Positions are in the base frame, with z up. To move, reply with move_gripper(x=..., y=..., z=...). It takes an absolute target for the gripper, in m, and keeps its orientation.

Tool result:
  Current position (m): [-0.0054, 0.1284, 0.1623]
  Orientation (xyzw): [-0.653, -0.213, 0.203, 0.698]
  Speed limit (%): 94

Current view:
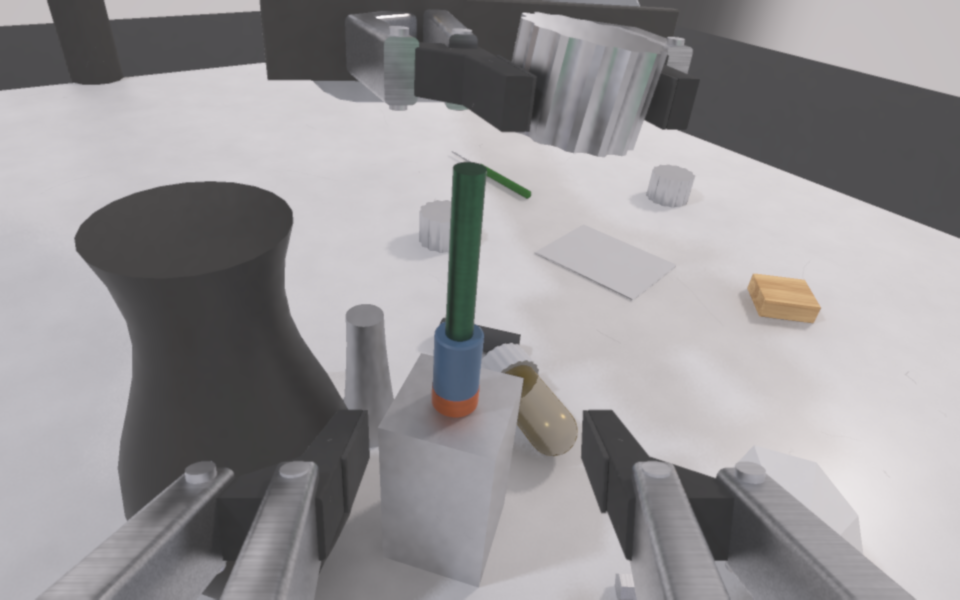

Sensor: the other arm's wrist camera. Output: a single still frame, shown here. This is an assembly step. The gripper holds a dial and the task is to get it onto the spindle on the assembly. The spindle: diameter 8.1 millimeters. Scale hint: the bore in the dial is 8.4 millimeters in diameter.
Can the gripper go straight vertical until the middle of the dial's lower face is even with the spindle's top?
move_gripper(x=-0.0054, y=0.1284, z=0.1536)
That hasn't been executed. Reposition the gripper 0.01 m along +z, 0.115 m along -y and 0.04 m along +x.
move_gripper(x=0.0346, y=0.0134, z=0.1723)
